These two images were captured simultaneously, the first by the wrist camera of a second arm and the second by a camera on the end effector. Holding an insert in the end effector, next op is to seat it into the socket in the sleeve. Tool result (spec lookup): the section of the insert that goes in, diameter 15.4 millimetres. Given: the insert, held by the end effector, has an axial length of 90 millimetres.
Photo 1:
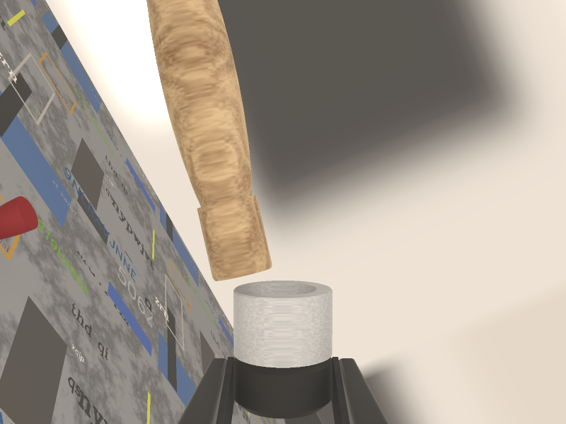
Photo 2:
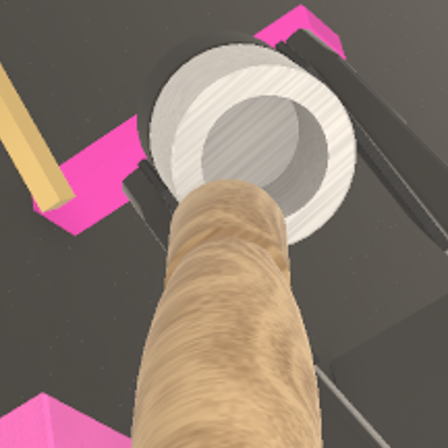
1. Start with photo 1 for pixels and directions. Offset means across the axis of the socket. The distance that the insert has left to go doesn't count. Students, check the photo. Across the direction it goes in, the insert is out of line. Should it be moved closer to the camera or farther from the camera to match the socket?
Farther

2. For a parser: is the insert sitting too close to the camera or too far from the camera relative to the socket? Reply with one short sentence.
It is too close to the camera.

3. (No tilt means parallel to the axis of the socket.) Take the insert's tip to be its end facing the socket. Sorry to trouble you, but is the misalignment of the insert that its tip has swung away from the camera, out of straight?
No

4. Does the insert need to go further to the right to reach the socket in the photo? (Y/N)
Y

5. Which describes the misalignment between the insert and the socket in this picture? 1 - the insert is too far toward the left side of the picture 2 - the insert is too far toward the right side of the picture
1

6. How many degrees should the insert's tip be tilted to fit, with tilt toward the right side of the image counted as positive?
-13°
